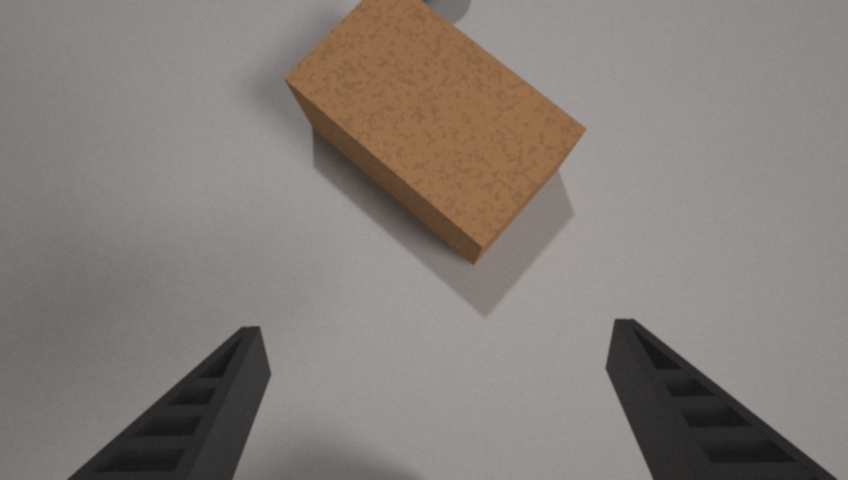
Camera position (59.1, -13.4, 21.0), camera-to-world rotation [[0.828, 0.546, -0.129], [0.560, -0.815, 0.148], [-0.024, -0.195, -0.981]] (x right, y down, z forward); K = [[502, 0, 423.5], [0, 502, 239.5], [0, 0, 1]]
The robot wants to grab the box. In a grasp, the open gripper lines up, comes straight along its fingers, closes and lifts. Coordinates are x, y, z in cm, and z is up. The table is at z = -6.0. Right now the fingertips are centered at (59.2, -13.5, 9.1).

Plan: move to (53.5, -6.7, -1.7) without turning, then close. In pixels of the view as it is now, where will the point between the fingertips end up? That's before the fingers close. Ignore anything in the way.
(416, 154)

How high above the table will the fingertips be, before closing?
4.3 cm

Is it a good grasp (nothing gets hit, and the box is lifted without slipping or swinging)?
No

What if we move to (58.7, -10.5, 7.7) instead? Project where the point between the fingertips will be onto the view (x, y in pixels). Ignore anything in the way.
(482, 240)

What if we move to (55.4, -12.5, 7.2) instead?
(343, 237)

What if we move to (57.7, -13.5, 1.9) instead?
(401, 320)

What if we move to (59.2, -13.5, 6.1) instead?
(436, 346)
